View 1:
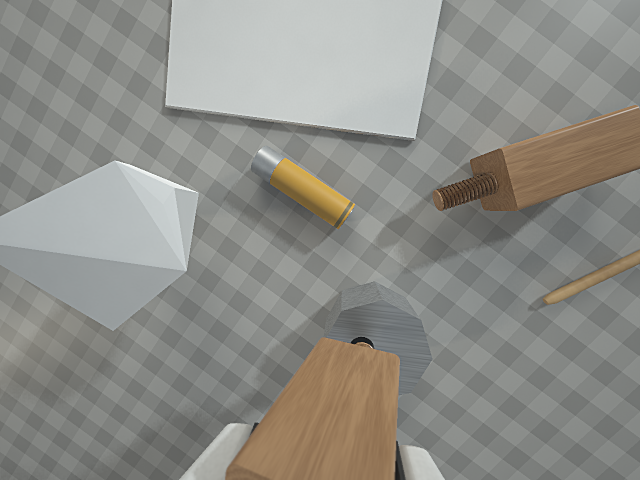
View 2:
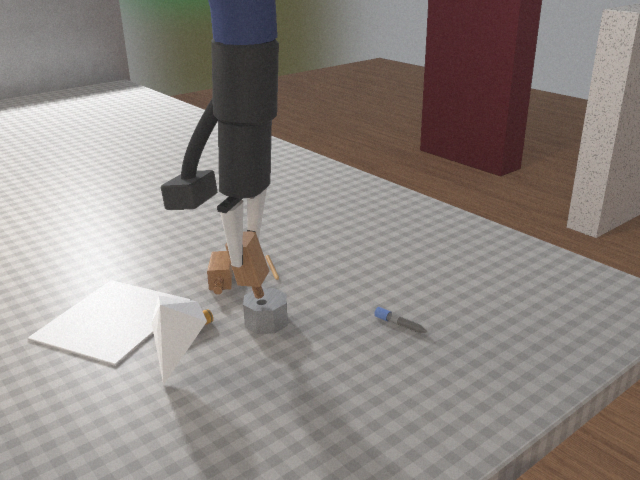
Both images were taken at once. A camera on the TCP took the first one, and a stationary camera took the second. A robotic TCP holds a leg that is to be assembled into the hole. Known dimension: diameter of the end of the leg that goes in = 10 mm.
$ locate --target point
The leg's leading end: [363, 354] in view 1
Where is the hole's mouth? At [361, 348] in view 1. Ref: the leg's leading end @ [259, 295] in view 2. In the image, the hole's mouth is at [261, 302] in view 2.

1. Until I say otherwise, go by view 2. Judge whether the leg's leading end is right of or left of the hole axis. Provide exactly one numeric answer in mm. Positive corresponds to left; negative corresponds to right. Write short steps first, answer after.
Tip at [259, 295], hole at [261, 302]
Gap along the axis ≈ 7.3 mm
Pushed straight in, it lands at [260, 301]
Its miss has a component of 1.6 px left
Scale that way ≈ 1.02 px/mm
Offset = 1.6 / 1.02 = 1.6 mm
So: 1.6
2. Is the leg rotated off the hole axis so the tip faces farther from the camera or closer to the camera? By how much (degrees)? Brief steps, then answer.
Tip at [259, 295]
50 mm back along its center line: [246, 256]
If it were straight, that would be at [256, 250]
The difference has a component of 3.5 px closer to the camera
At about 0.48 px/mm, that's 3.5 / 0.48 = 7.3 mm
Its rear end leans asin(7.3 / 50) = 8° that way, so its tip points farther from the camera
So: Farther, 8°
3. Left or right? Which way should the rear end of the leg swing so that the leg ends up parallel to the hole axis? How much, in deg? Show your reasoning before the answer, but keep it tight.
Tip at [259, 295]
50 mm back along its center line: [246, 256]
If it were straight, that would be at [256, 250]
The difference has a component of 10.7 px left
At about 1.06 px/mm, that's 10.7 / 1.06 = 10.1 mm
Its rear end leans asin(10.1 / 50) = 12° that way, so its tip points right
So: Right, 12°
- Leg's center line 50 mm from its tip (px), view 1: [331, 454]
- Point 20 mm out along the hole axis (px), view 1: [365, 380]
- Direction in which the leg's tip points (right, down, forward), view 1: [0.29, 0.01, 0.96]
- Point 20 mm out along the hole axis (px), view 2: [260, 284]
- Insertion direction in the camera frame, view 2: [0.02, 0.90, 0.44]
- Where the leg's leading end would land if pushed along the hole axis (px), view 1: [361, 344]
